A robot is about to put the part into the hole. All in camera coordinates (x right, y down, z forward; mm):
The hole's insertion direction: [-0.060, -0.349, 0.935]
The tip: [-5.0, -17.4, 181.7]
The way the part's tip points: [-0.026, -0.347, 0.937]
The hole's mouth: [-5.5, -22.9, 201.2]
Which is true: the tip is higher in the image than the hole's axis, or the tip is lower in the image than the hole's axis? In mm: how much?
Higher, 2 mm
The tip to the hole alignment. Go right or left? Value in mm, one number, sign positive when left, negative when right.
-1
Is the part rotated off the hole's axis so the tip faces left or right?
Right
